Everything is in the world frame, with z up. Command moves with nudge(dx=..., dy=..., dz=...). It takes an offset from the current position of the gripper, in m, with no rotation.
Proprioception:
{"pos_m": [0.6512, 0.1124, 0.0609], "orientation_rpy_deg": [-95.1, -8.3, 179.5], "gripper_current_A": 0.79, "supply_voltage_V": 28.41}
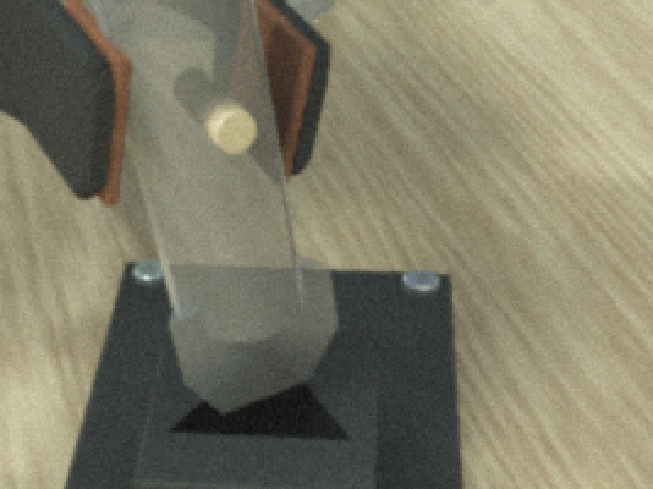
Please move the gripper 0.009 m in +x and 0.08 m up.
nudge(dx=0.0090, dy=0.0000, dz=0.0800)
